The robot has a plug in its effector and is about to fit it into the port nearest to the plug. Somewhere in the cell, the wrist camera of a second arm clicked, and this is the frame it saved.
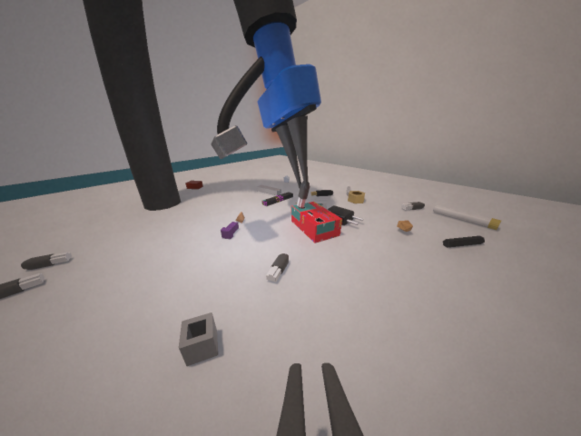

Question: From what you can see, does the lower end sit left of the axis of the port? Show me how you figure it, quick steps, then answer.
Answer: Lower end at [300, 205], port at [302, 207]
Gap along the axis ≈ 2.5 mm
Pushed straight in, it lands at [300, 207]
Its miss has a component of 1.7 px left
Scale that way ≈ 0.61 px/mm
Offset = 1.7 / 0.61 = 2.8 mm
=> Yes
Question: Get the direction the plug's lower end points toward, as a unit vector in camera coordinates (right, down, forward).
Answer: [-0.19, 0.86, 0.48]
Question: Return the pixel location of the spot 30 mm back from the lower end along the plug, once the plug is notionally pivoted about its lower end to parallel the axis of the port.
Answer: [300, 188]
